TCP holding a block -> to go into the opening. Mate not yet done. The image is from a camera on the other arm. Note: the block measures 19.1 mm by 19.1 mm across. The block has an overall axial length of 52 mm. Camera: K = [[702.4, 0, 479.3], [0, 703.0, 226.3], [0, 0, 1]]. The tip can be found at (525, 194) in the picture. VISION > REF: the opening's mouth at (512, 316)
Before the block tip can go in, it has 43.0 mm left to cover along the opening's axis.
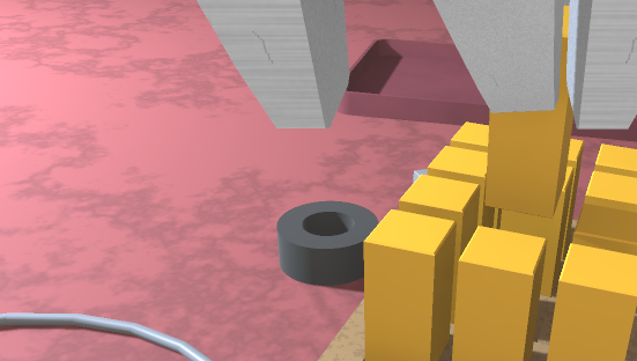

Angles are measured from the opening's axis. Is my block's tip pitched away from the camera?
Yes.
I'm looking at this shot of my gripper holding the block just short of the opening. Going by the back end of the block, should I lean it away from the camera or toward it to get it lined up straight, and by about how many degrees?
Away from the camera, 9°
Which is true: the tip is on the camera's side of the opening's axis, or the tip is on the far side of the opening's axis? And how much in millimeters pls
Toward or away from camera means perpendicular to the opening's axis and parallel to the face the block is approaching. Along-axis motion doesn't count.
0 mm
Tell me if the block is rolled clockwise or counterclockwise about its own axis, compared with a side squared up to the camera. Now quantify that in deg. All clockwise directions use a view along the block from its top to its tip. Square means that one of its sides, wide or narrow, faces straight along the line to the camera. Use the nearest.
Clockwise, 9°
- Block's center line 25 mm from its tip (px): (533, 116)
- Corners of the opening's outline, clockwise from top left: (489, 293), (548, 306), (537, 342), (473, 328)
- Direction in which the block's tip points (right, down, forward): [-0.04, 0.79, 0.61]
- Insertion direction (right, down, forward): [-0.07, 0.88, 0.48]
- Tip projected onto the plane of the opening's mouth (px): (511, 316)
